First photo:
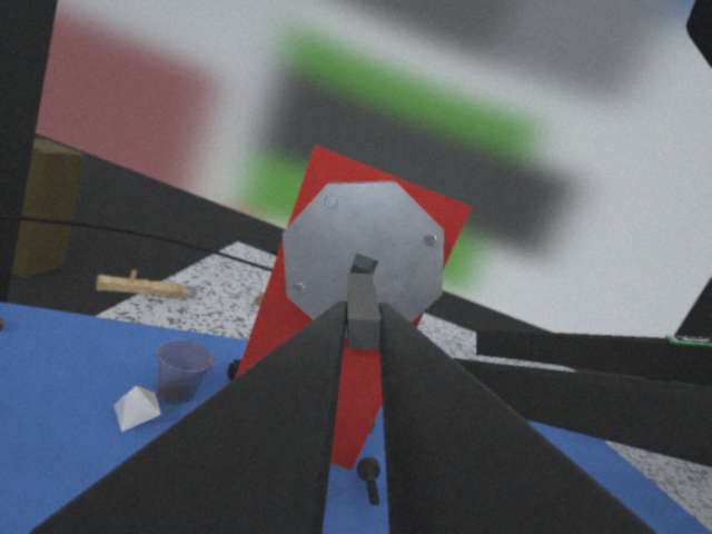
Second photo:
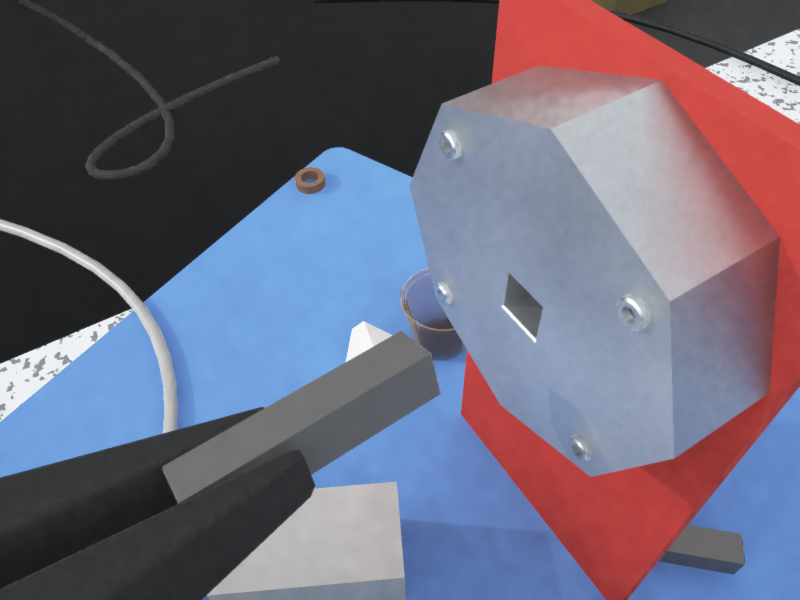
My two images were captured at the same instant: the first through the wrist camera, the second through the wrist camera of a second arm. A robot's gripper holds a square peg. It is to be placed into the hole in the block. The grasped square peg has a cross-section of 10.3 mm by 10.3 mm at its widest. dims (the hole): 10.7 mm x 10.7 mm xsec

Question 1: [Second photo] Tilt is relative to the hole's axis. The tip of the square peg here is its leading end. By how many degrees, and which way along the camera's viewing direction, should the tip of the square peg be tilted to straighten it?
2° toward the camera
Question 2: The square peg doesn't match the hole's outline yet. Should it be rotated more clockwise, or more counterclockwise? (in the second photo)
It should be rotated more clockwise.
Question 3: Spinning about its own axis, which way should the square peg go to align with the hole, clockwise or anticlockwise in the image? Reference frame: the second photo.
It should go clockwise.
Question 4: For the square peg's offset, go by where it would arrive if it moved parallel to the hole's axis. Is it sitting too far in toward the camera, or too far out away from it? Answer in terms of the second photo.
Too far out away from it
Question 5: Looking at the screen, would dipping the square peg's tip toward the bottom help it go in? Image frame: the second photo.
Yes
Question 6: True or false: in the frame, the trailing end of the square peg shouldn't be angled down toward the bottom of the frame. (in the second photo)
True
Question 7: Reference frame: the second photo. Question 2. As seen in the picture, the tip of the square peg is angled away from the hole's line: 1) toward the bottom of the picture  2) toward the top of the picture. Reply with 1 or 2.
2
